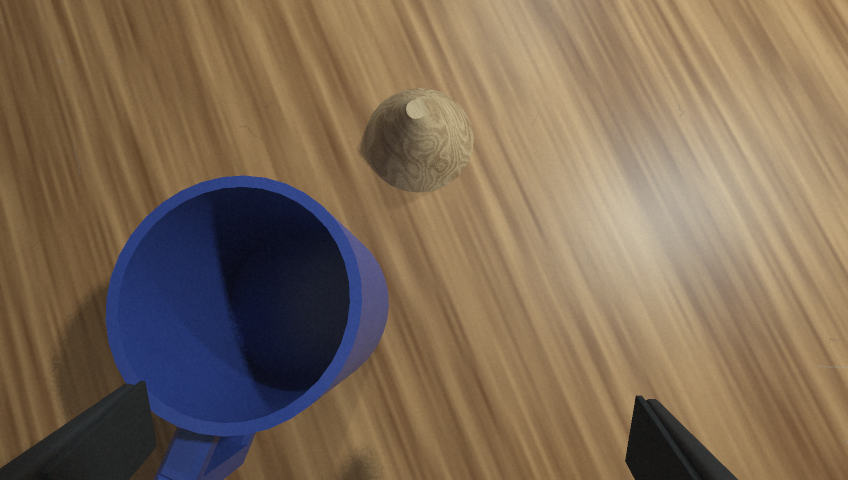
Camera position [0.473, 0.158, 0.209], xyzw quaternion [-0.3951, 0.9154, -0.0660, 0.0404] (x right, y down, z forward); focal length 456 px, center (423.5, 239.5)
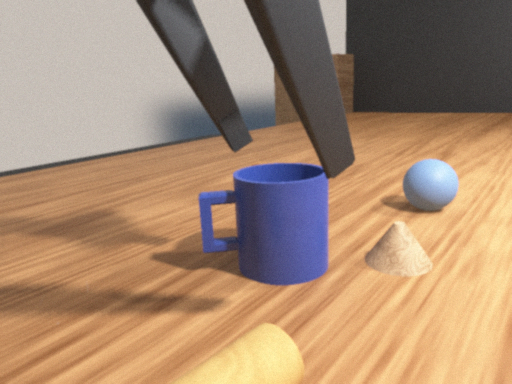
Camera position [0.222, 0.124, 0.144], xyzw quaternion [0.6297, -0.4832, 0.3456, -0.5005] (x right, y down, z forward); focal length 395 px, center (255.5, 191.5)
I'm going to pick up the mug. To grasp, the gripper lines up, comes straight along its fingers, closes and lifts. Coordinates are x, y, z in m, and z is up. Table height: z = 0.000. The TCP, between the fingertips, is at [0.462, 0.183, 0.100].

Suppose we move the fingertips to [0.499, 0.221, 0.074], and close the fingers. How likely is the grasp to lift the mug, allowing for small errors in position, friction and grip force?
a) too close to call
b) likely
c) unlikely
c
